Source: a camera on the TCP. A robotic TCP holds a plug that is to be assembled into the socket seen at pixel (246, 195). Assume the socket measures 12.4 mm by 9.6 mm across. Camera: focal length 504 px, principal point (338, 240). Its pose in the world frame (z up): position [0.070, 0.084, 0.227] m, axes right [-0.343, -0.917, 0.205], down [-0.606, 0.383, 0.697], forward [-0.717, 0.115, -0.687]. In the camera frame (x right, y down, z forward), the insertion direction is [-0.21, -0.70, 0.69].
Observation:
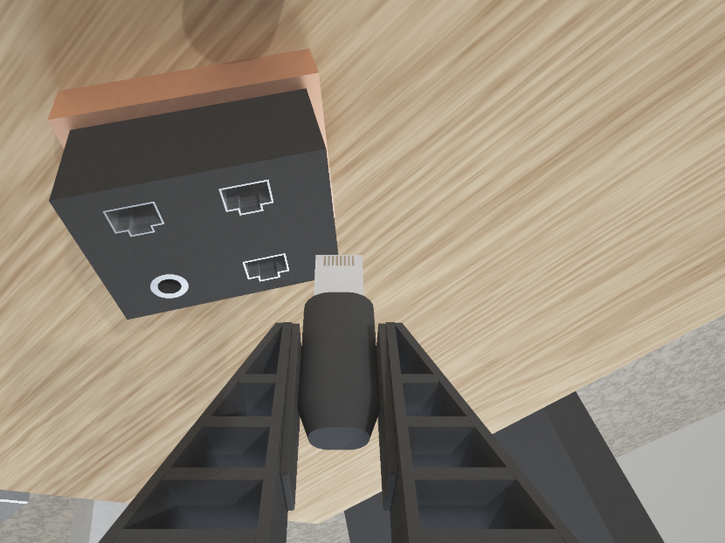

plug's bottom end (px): (338, 263)
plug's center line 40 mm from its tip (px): (338, 408)
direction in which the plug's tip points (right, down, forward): [0.00, -0.68, 0.73]
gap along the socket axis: 24 mm
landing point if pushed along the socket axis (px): (322, 203)
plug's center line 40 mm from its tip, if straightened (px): (379, 408)
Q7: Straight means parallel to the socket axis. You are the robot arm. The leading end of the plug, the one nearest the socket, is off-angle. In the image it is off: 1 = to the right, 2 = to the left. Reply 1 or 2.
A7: 1
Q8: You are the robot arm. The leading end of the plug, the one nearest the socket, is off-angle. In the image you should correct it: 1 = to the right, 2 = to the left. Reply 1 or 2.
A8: 2
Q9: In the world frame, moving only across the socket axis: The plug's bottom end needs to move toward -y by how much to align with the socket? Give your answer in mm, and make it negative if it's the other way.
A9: -17
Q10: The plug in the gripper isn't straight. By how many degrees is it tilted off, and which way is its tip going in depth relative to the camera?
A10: 4°, tip away from the camera
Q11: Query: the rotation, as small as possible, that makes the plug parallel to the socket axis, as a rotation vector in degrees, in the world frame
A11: [10, -7, 0]
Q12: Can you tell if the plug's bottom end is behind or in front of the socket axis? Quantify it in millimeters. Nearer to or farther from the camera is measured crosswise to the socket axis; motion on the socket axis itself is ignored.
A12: behind, 8 mm
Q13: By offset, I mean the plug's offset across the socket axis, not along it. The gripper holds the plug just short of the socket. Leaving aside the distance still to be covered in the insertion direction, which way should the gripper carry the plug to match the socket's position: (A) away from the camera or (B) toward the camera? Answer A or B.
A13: B
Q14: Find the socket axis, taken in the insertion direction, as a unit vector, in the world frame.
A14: [0.00, 0.00, -1.00]
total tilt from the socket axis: 12 deg
